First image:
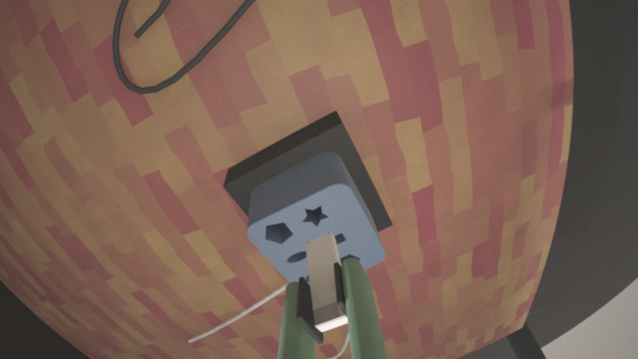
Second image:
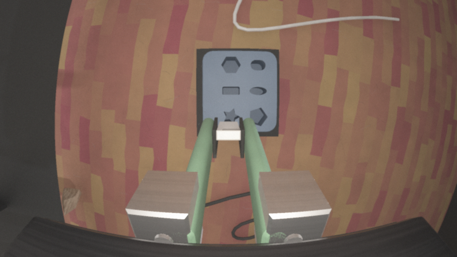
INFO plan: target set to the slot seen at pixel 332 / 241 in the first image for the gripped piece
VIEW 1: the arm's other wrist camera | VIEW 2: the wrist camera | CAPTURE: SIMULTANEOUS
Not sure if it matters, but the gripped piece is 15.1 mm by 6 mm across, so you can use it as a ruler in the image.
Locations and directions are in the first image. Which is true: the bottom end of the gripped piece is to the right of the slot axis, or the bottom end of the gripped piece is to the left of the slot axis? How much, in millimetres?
left, 7.1 mm

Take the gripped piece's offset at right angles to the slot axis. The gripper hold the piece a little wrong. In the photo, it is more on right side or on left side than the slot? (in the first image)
Left side

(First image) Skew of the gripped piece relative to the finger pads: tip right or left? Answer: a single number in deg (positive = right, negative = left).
0.0

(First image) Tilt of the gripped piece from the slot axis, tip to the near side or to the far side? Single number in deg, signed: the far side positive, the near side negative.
0.0

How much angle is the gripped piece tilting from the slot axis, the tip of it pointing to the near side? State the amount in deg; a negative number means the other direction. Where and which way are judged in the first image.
0.0

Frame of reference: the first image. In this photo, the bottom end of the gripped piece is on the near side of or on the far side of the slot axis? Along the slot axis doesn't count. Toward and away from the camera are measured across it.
near side

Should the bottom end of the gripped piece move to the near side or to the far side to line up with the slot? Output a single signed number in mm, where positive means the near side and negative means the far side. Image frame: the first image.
-29.3
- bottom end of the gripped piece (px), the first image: (320,239)
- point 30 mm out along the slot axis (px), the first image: (339,275)
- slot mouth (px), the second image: (231,90)
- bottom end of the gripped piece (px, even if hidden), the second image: (228,124)
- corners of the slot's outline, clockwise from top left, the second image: (222,86), (239,86), (239,94), (222,94)
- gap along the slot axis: 27.3 mm
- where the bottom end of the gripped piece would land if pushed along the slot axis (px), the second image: (228,121)
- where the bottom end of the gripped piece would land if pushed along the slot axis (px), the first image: (315,209)
